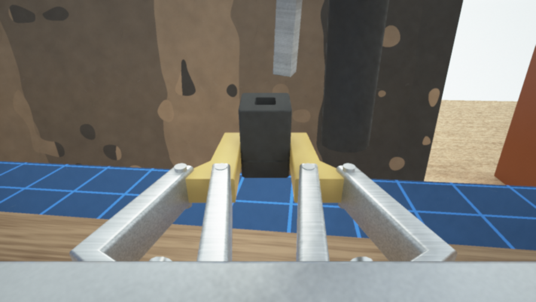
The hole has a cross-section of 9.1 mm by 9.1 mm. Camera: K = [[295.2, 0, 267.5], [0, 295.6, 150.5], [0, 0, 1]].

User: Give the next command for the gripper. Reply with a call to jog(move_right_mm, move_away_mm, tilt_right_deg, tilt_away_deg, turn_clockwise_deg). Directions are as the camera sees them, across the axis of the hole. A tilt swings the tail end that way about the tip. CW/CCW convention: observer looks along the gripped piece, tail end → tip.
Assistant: jog(-8.2, -2.4, -2, 2, -21)
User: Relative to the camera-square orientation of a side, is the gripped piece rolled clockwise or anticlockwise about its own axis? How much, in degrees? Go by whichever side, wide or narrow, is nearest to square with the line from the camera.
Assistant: clockwise, 18°
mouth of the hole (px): x=265, y=101
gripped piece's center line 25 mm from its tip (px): x=289, y=8
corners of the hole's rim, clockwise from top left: x=255, y=97, x=275, y=97, x=275, y=104, x=254, y=104
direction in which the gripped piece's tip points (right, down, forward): [-0.04, 0.84, 0.54]
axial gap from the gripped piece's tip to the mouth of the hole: 12 mm
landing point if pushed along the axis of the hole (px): x=283, y=99
